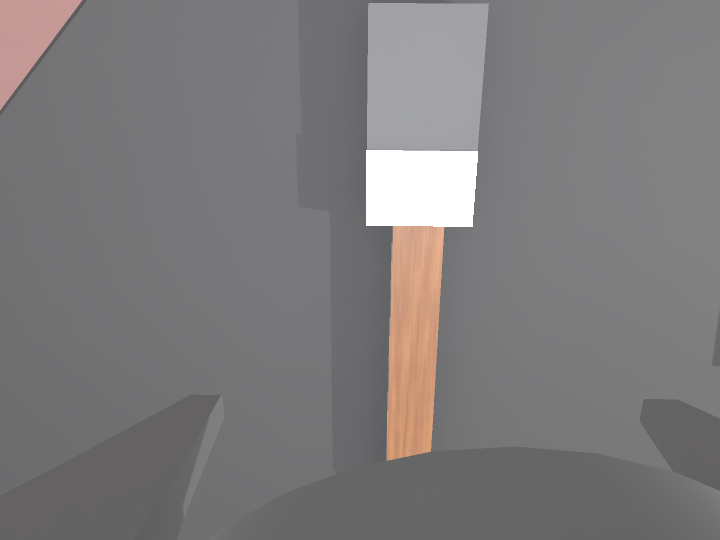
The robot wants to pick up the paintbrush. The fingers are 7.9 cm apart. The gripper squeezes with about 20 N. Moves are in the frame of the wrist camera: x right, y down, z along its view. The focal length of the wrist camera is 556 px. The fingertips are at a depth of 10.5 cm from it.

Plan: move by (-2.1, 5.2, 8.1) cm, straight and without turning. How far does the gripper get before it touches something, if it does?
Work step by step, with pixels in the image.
Path of the gripper's tip: (429, 407) to (337, 501)
Height above the table: 11.2 cm to 5.4 cm
Nothing is in the way.
Answer: All the way
